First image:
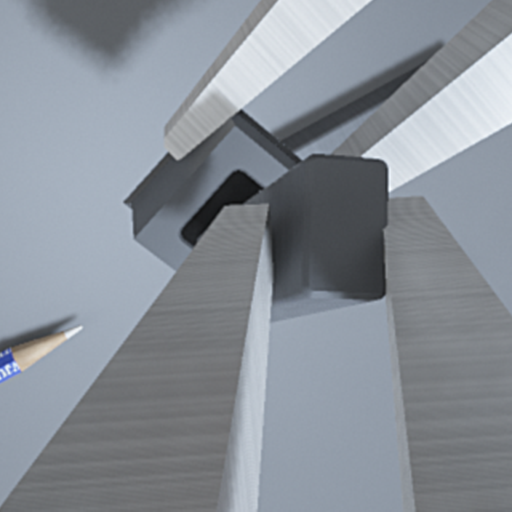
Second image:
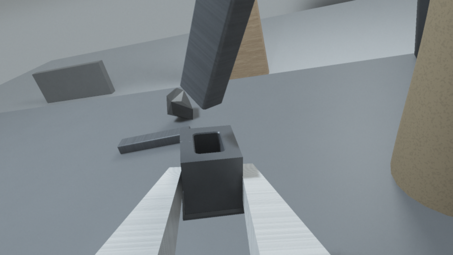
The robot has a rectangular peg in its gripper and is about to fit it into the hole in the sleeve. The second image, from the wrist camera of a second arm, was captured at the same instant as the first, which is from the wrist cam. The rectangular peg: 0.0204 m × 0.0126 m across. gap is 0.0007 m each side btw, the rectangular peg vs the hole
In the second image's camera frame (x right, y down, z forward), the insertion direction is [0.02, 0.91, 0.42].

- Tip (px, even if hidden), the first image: (222, 281)
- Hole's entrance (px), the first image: (229, 218)
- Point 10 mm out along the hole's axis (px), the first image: (233, 231)
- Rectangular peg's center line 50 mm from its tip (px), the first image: (274, 258)
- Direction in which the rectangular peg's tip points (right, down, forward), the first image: [-0.34, 0.26, 0.90]
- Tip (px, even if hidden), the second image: (200, 94)
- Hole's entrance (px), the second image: (208, 141)
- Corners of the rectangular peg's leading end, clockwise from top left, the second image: (180, 86), (198, 81), (220, 103), (203, 110)
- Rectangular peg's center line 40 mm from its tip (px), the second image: (219, 21)
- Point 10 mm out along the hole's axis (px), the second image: (207, 123)
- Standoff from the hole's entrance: 22 mm
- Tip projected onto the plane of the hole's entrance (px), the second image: (203, 135)
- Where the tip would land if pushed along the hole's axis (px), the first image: (213, 247)
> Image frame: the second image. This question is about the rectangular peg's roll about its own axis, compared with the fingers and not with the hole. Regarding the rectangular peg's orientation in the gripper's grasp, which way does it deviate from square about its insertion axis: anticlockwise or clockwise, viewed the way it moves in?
Clockwise
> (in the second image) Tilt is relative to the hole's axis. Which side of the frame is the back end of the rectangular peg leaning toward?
Right
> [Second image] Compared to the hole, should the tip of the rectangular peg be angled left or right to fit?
Right.
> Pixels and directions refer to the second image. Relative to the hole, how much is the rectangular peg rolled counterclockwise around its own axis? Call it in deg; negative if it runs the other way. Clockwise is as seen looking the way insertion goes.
+35
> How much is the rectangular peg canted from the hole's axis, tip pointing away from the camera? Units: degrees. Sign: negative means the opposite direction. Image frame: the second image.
+22
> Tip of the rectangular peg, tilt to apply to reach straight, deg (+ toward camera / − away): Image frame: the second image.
22°
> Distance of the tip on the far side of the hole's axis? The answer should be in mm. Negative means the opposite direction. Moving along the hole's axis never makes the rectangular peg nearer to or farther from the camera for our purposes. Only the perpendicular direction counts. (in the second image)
+8
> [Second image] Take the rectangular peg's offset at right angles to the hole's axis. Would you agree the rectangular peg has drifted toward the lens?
No
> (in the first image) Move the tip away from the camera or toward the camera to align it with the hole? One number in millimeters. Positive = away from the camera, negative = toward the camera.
-6
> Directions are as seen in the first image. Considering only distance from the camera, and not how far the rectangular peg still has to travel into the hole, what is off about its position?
It is too far from the camera
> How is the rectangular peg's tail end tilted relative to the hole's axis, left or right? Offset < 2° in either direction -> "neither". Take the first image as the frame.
Right
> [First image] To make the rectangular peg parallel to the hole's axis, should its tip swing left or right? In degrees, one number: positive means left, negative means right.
-12
